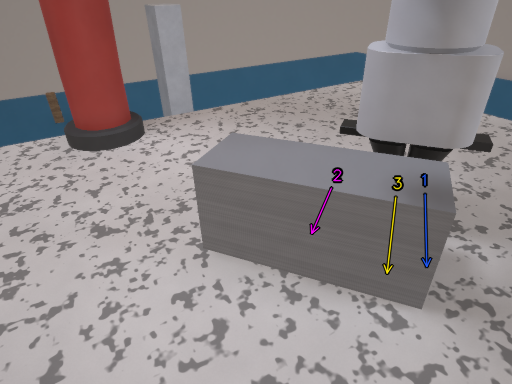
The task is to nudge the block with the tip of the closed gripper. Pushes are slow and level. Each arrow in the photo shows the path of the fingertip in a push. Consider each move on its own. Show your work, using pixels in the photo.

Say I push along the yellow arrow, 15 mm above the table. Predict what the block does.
Center of mass: (314, 209)
Path: (395, 196) to (387, 273)
Looking along the push, its line passes 49 mm left of the center of mass.
Pushing on the left turns it clockwise.
Answer: It slides, and turns clockwise by about 45° (seen from above).

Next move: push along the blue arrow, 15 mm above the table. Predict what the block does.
Center of mass: (314, 209)
Path: (425, 194) to (426, 266)
Looking along the push, its line passes 70 mm left of the center of mass.
Pushing on the left turns it clockwise.
Answer: It slides, and turns clockwise by about 35° (seen from above).
